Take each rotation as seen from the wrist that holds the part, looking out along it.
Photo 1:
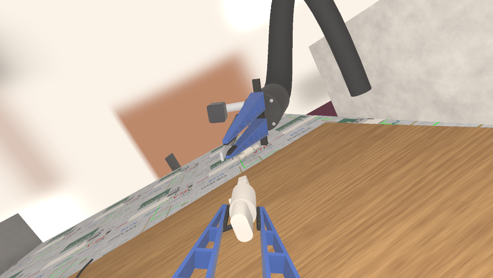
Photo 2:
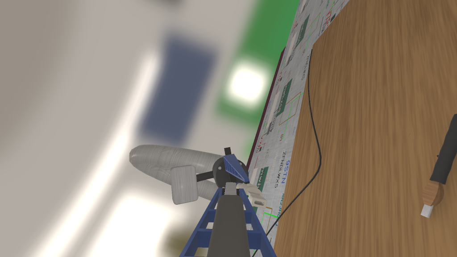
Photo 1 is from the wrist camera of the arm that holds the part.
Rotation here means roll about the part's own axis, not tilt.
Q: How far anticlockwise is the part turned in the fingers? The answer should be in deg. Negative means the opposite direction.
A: 24
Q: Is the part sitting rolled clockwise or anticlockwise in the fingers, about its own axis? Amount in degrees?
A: Anticlockwise, 24°
